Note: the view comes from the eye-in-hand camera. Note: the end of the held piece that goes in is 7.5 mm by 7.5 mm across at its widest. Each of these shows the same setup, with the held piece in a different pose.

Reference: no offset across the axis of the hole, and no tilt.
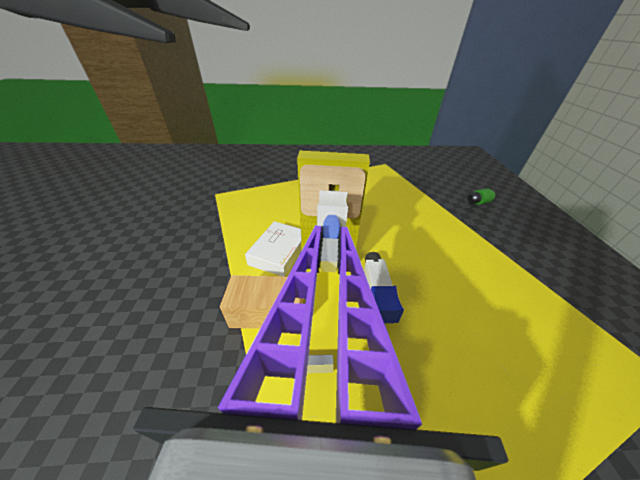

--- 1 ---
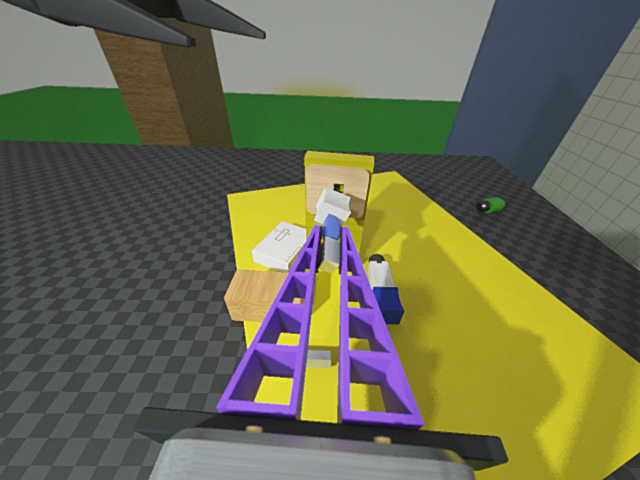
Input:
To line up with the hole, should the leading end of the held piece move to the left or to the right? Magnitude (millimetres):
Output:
3.1 mm right
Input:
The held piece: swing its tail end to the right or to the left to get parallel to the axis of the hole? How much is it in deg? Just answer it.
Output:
3 deg left
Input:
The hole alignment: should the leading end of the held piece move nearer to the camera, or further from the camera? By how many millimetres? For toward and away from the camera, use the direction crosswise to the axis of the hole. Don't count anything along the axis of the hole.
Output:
2.1 mm further
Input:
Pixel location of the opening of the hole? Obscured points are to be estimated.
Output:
[338, 188]

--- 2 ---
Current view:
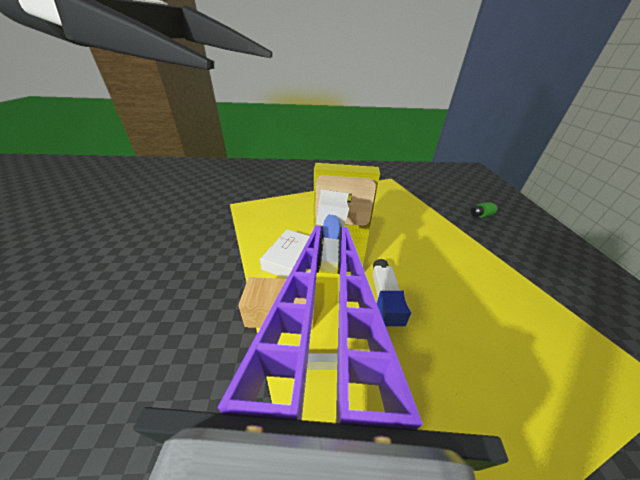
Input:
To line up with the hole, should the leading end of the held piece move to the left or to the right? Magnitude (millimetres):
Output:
10.8 mm right
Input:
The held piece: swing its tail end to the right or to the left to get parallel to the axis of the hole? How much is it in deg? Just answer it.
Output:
1 deg left
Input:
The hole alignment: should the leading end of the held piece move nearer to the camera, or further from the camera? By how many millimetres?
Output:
13.7 mm further
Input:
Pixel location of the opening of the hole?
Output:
[346, 197]

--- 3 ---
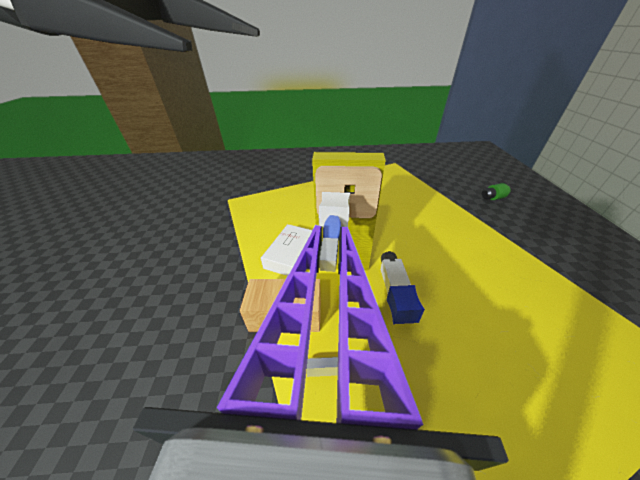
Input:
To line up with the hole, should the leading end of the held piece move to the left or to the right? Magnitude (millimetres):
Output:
10.2 mm right
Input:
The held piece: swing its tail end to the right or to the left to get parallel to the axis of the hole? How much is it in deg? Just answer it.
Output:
2 deg right
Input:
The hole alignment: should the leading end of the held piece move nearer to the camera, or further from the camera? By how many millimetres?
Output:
1.3 mm nearer
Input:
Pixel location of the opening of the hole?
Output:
[349, 189]

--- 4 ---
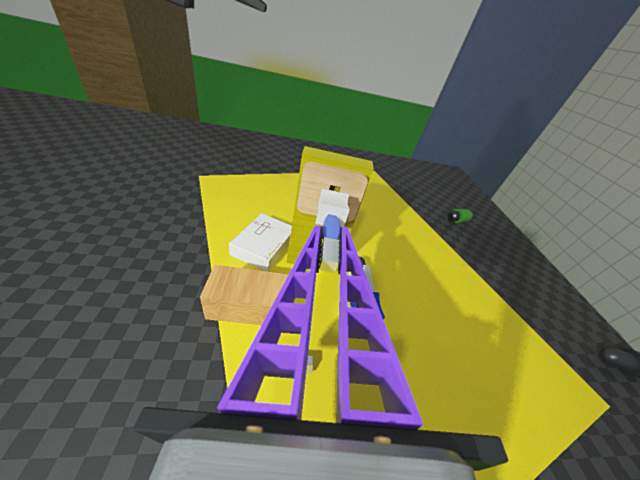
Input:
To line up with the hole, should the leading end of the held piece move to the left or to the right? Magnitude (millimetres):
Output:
0.4 mm right
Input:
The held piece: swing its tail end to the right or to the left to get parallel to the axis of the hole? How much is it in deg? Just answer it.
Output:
0 deg
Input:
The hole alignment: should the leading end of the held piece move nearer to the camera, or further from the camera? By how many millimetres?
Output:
0.1 mm further
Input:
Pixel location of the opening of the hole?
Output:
[334, 190]

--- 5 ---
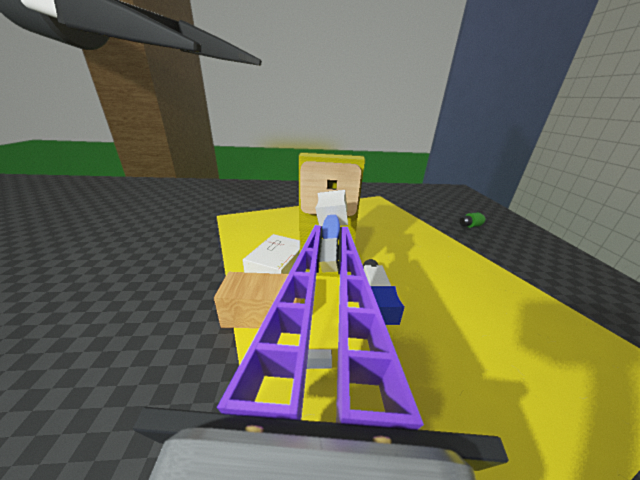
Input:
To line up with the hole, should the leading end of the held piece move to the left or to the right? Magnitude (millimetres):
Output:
1.9 mm left
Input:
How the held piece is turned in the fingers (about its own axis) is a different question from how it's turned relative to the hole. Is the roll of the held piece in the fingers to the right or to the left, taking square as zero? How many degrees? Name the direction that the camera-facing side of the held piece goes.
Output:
11 deg left
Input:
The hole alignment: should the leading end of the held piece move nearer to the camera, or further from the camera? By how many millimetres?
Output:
0.5 mm nearer
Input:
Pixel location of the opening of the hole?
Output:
[331, 184]

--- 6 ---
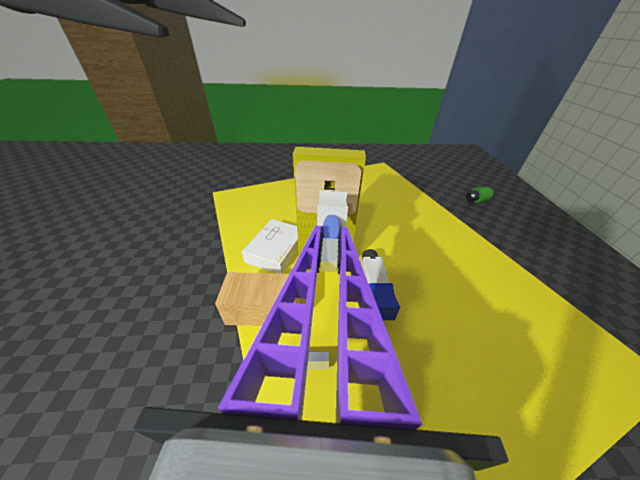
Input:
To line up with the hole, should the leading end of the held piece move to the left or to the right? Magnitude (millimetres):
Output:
3.5 mm left
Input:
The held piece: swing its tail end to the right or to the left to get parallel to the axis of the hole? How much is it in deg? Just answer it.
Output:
0 deg
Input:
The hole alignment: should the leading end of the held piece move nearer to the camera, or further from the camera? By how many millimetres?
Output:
2.5 mm nearer
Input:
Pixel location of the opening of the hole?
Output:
[329, 185]

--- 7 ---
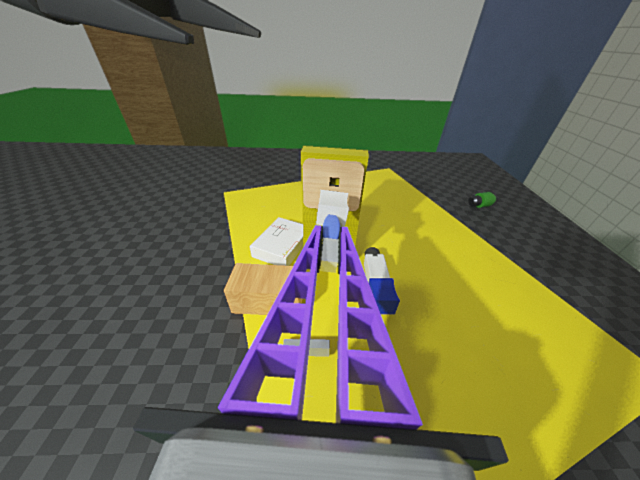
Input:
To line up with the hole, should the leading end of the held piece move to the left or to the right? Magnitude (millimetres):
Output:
0.7 mm left
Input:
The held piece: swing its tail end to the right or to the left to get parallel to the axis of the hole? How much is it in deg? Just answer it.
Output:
2 deg left
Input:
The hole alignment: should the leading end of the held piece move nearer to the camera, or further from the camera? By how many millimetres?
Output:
1.2 mm further
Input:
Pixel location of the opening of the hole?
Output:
[334, 182]
